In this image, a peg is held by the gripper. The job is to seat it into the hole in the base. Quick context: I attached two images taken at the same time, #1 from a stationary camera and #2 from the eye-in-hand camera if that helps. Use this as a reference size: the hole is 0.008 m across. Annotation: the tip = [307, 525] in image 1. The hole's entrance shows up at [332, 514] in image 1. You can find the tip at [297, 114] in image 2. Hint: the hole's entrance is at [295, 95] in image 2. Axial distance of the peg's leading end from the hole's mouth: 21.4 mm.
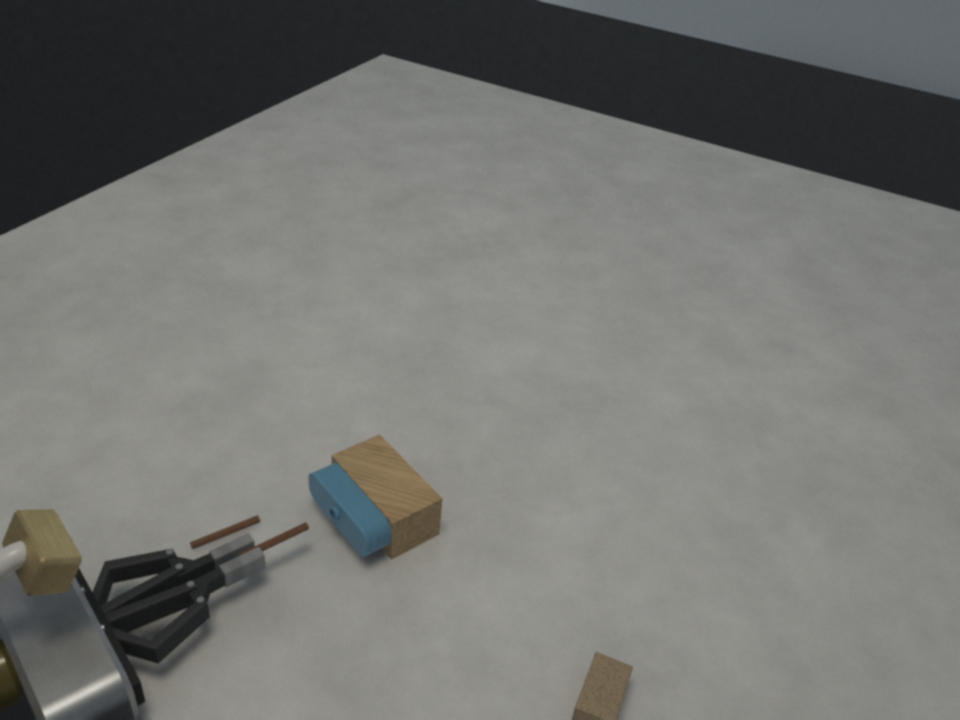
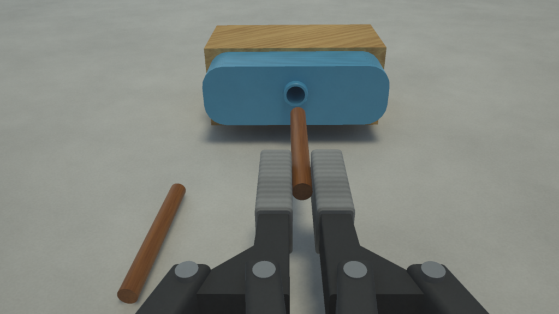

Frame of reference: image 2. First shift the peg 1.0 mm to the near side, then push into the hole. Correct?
Not yet. That move goes the wrong way. Shift the peg 1.0 mm to the far side. Then slide it straight in.
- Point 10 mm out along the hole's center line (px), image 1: [320, 519]
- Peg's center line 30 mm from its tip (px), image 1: [269, 543]
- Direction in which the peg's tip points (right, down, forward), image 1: [0.78, -0.32, 0.54]
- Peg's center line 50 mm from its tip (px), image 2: [302, 187]
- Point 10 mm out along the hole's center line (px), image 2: [296, 104]
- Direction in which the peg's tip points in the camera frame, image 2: [0.01, -0.50, 0.87]
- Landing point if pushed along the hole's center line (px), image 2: [296, 93]
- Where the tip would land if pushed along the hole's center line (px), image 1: [332, 513]

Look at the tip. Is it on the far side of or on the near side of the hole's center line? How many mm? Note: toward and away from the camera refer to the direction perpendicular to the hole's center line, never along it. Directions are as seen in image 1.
Near side, 1.0 mm
